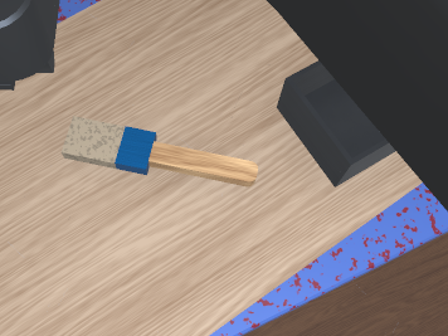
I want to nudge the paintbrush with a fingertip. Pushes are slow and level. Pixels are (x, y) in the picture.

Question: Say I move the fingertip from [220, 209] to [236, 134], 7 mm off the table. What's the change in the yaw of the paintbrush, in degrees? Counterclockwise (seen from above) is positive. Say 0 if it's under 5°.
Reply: 26
